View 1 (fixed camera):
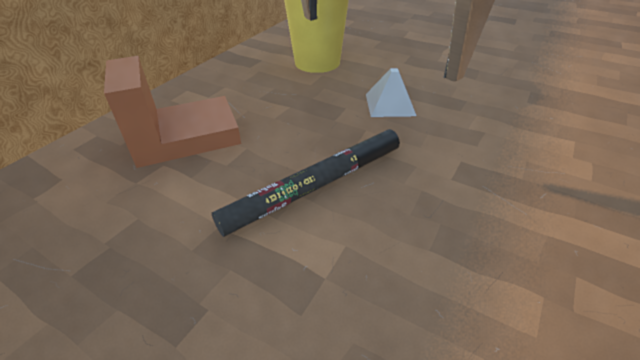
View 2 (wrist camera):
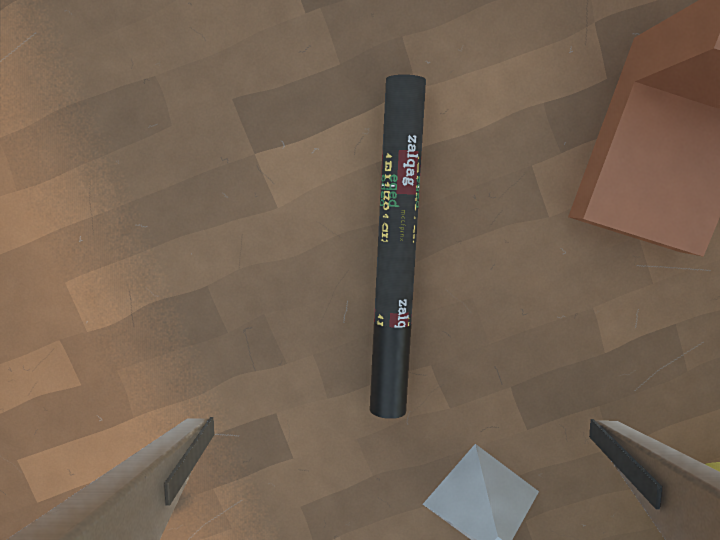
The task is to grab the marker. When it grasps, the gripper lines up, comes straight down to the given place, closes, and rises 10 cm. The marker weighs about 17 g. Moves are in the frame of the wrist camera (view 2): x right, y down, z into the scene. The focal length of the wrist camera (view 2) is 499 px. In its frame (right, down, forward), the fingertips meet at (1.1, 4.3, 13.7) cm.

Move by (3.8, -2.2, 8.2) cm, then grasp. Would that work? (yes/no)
yes

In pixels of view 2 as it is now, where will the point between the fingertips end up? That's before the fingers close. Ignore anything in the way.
(471, 318)

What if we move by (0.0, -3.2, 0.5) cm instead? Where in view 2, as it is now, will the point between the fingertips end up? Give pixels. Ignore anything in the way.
(399, 308)
